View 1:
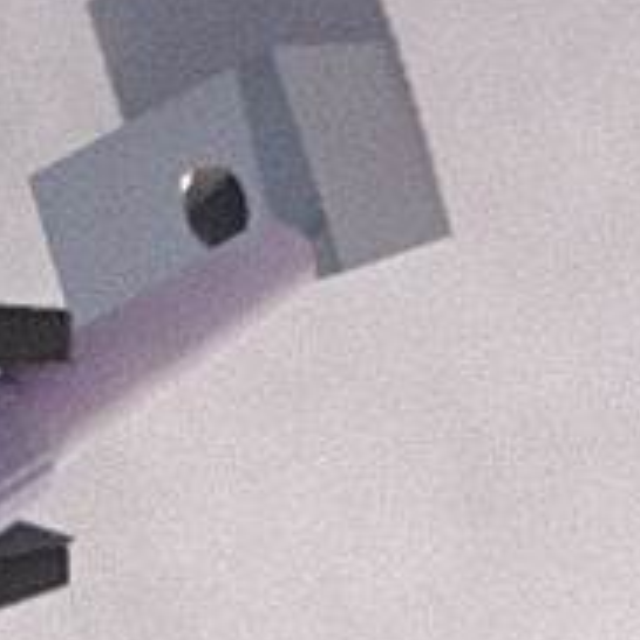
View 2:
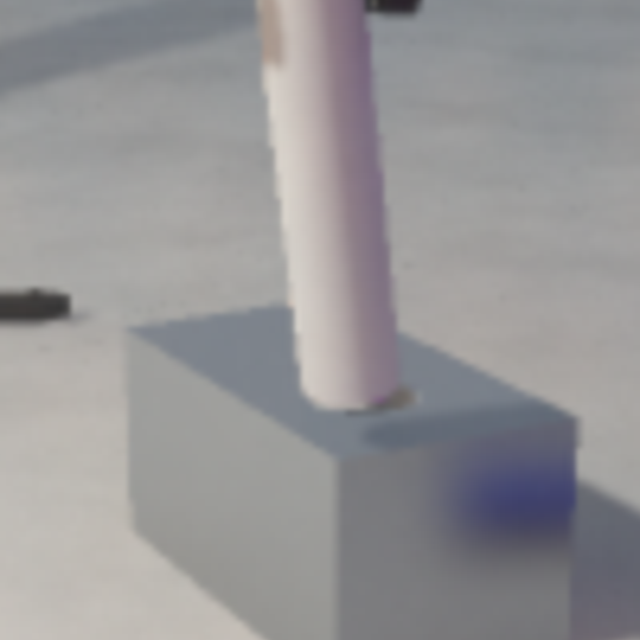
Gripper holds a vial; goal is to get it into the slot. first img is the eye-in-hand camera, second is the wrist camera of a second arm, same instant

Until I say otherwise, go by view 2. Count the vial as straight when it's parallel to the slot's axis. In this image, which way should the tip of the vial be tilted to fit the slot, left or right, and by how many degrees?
Left, 6 degrees
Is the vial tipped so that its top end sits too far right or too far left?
left
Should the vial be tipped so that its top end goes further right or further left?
right
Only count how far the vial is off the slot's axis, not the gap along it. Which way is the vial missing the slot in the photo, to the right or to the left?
It's missing it to the left.
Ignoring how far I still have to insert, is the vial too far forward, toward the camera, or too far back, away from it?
It's too far forward.
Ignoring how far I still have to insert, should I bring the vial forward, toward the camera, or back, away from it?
I should bring it back.
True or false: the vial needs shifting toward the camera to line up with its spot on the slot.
False
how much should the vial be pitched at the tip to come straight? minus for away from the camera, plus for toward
+10°
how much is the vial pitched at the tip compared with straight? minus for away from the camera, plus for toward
-10°
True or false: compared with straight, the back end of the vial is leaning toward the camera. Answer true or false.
true
